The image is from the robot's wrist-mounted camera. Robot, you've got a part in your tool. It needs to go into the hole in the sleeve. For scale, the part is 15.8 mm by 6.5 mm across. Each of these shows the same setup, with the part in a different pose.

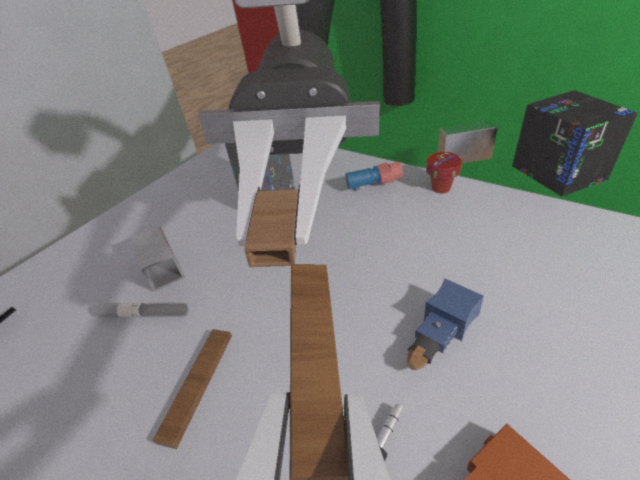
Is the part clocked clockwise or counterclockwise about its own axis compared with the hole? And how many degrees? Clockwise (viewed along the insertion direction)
Clockwise, 7.9°
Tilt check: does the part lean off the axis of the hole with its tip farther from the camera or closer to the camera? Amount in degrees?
Farther, 6.8°
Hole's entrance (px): (269, 257)

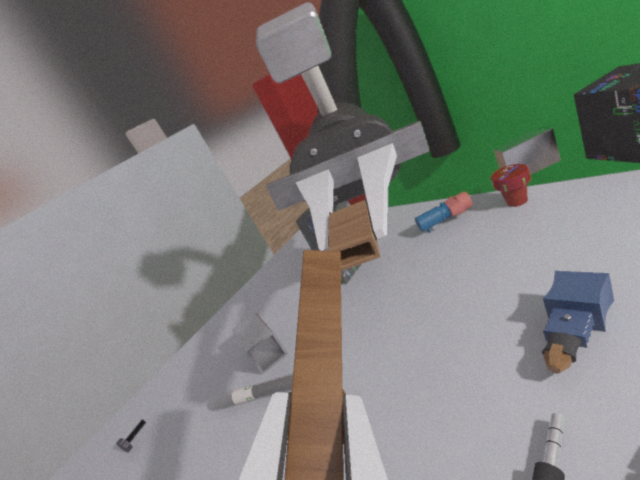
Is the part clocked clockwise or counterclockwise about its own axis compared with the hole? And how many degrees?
Clockwise, 25.2°
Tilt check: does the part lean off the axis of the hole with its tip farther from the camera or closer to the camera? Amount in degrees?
Closer, 16.5°
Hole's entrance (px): (354, 254)

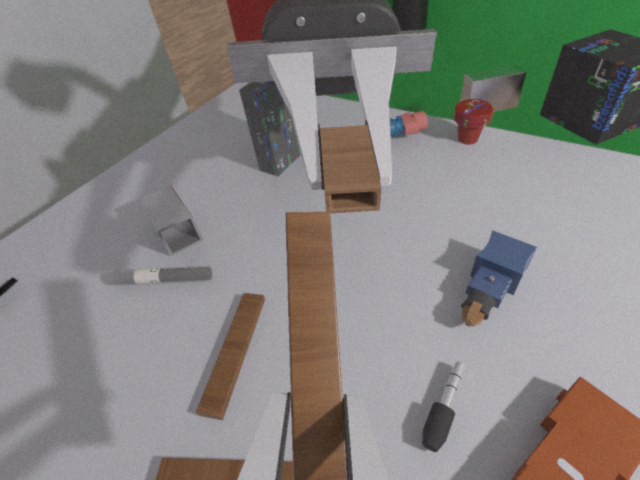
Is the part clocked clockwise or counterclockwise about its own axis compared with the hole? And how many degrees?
Clockwise, 7.8°
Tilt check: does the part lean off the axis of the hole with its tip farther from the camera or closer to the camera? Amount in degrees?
Closer, 25.6°
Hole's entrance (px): (353, 201)

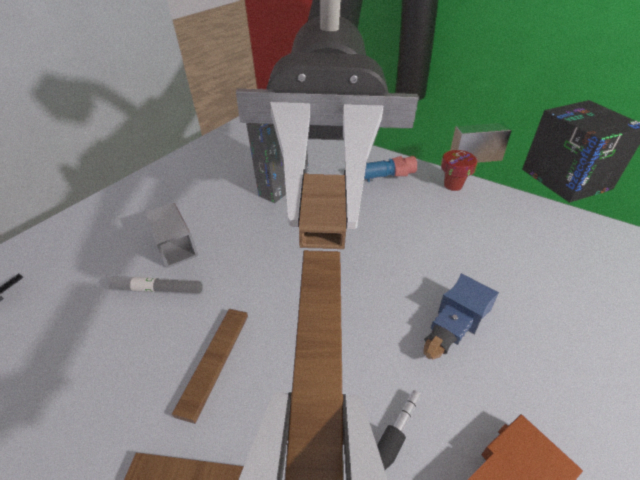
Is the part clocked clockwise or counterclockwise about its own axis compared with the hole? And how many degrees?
0.0°
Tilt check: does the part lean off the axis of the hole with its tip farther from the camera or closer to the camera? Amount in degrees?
0.0°
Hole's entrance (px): (322, 239)

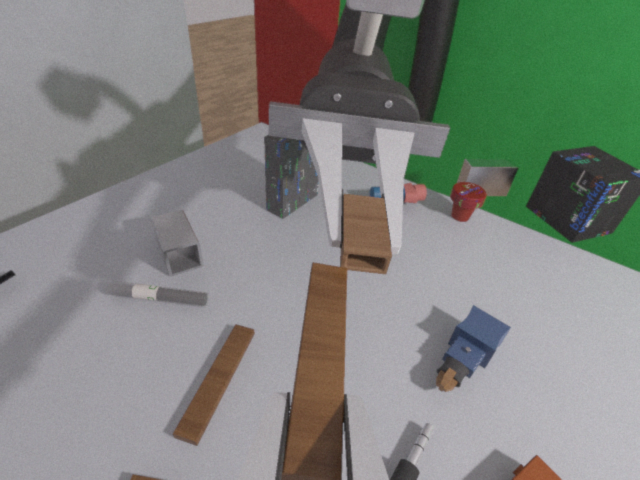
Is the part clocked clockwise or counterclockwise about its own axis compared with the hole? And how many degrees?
Clockwise, 2.3°
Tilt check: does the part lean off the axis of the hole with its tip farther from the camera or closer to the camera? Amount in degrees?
Farther, 5.2°
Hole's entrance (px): (365, 263)

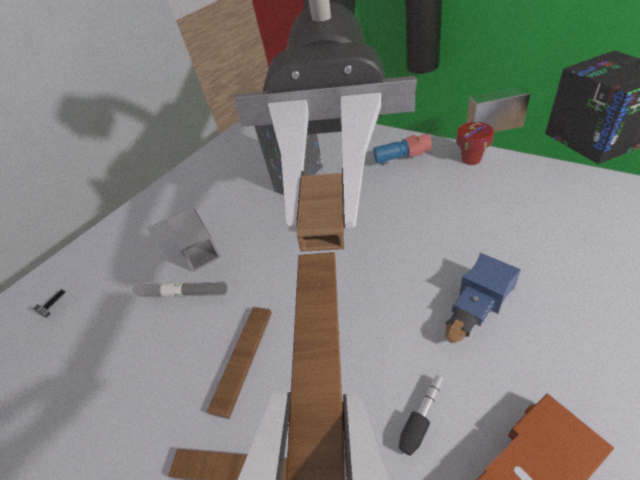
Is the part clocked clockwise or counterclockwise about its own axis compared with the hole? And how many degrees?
Clockwise, 0.2°
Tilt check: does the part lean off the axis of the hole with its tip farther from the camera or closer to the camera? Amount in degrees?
Farther, 4.6°
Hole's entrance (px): (320, 242)
